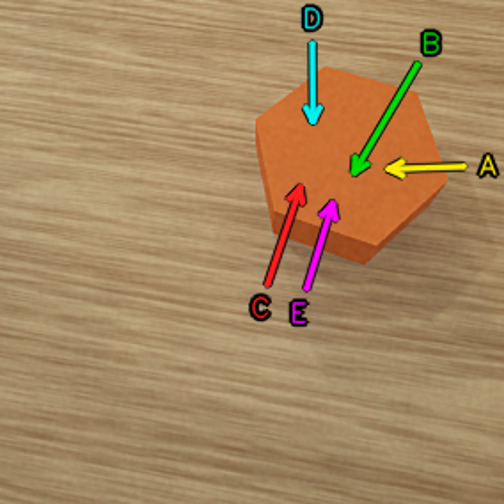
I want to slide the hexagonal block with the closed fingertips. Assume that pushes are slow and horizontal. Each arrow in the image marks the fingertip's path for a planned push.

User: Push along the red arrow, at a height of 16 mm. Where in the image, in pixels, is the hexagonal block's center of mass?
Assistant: [344, 163]

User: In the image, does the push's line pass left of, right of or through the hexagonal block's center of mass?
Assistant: Left of it

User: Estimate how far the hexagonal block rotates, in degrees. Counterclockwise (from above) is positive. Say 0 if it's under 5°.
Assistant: -7
